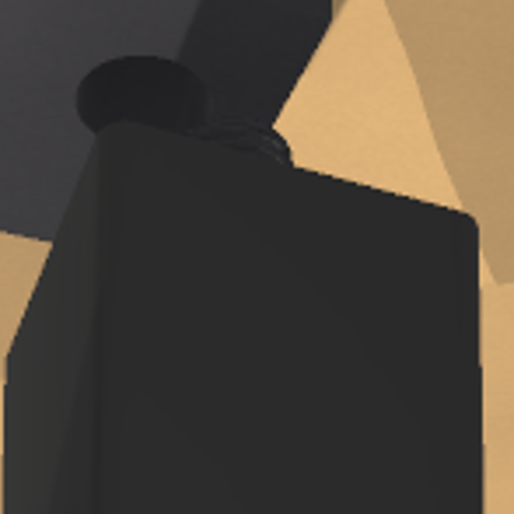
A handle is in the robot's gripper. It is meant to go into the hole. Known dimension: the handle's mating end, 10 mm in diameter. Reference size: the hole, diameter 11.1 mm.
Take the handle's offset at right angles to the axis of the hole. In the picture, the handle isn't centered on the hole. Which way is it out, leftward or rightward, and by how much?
Rightward, 7 mm
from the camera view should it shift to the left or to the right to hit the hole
to the left
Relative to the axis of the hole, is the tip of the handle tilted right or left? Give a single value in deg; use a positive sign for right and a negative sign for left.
+0.3
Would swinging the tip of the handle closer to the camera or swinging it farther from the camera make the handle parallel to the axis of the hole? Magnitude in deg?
6.7° closer
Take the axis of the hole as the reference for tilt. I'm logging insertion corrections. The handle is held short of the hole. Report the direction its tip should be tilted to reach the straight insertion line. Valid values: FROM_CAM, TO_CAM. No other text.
TO_CAM
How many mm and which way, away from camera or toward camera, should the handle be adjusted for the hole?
1 mm toward the camera.
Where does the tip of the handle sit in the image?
(232, 160)
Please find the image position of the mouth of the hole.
(143, 103)
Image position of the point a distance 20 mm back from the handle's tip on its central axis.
(232, 349)
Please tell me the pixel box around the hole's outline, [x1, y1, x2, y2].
[75, 55, 211, 148]
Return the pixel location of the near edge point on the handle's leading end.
(235, 114)
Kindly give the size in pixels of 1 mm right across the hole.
12.3
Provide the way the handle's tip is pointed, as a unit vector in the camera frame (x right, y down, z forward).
[0.00, -0.68, 0.73]
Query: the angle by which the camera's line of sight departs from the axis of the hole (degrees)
46.9
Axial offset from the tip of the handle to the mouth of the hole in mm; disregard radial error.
5 mm
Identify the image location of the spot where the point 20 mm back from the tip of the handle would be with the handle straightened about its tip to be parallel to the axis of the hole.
(232, 369)
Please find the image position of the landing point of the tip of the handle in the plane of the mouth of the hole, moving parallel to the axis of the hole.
(232, 112)
